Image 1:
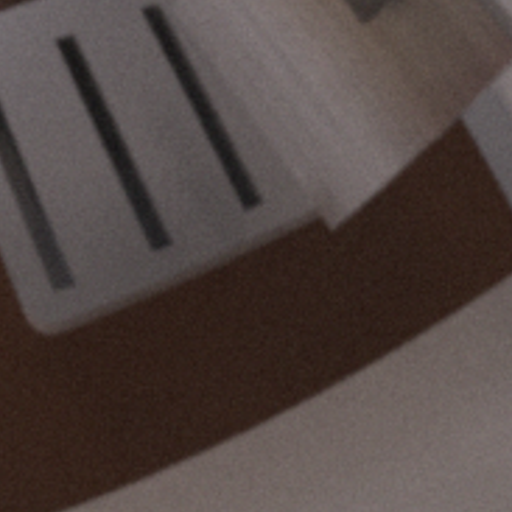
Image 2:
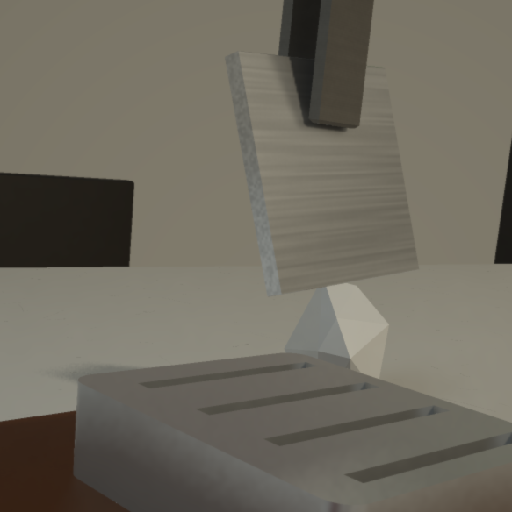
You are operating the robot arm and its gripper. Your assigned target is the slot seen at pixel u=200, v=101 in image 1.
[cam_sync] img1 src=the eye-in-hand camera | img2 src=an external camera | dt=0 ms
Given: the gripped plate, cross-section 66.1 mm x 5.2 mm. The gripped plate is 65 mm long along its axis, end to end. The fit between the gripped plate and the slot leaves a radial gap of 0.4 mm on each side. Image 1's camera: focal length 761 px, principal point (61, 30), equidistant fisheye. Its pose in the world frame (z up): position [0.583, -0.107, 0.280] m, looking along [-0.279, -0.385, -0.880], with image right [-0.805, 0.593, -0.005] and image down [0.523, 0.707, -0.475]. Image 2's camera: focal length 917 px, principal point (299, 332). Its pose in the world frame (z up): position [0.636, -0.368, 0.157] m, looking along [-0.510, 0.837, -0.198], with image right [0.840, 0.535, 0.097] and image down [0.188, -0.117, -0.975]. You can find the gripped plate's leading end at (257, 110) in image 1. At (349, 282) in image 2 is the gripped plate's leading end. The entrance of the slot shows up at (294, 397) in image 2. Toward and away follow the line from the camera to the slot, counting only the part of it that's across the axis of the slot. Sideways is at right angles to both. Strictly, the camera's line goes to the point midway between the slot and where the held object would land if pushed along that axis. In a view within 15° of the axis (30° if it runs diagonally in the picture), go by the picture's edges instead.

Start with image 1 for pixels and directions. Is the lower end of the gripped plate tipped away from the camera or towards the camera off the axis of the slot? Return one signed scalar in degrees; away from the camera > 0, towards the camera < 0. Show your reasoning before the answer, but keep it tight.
Lower end at (257, 110)
30 mm back along its center line: (317, 30)
If it were straight, that would be at (290, 52)
The difference has a component of 36.0 px away from the camera
At about 4.19 px/mm, that's 36.0 / 4.19 = 8.6 mm
Its back end leans asin(8.6 / 30) = 17° that way, so its lower end points towards the camera
Final answer: -17

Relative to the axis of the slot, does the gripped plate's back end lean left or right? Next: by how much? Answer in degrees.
6° right

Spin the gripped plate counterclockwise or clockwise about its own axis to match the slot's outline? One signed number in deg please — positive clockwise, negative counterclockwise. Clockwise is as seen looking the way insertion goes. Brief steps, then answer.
Across its lower end, its midline runs from (180, 7) to (338, 226)
Matched to the slot, that would run from (191, 4) to (329, 231)
So it's rolled about 6° counterclockwise
Final answer: 6

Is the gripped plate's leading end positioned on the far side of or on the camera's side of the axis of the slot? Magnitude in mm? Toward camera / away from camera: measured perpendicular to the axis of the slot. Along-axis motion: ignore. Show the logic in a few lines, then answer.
Image 1: lower end at (257, 110), slot at (200, 101)
Image 2: lower end at (349, 282), slot at (294, 397)
Let g be the gap along the axis, d the offset away from image 1's camera, and s the offset to the right in image 1
s ≈ 14.1 mm
In image 1 it looks 2.9 mm out along the axis: 0.42 g + 0.9 d - 0.07 s = 2.9
In image 2 it looks 35.0 mm out along the axis: 0.96 g + 0.03 d + 0.27 s = 35.0
Solving: g = 32.8 mm, d = -11.0 mm
Final answer: 11.0 mm to the camera's side

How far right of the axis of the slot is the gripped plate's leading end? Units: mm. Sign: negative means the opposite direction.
14.1

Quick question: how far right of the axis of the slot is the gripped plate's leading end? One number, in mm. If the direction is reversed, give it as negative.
14.1
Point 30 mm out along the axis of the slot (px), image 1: (219, 52)
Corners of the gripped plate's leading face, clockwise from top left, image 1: (172, 9), (188, 4), (346, 221), (331, 230)
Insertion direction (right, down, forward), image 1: [0.00, 0.48, 0.88]
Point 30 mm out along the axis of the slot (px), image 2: (305, 294)
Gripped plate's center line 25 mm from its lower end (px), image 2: (335, 198)
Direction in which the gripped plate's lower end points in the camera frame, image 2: [0.17, 0.98, 0.05]
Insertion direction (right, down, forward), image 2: [-0.10, 0.98, 0.20]
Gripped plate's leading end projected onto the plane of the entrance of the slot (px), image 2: (338, 390)
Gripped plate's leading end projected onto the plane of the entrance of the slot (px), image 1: (229, 156)

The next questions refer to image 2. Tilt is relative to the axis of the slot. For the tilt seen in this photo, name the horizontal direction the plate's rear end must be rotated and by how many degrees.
Right, 16°

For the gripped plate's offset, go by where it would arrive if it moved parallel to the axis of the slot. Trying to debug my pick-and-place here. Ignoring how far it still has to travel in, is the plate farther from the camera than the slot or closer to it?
Farther
